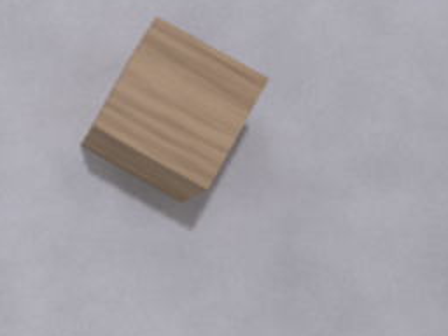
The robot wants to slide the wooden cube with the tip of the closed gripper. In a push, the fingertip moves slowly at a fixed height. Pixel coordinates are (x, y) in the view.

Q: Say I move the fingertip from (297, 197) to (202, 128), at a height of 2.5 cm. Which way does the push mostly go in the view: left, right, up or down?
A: left

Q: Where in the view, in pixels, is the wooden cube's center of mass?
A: (169, 113)

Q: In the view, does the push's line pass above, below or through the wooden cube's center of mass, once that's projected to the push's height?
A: Through it

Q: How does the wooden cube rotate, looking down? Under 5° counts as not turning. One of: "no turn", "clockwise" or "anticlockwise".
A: no turn
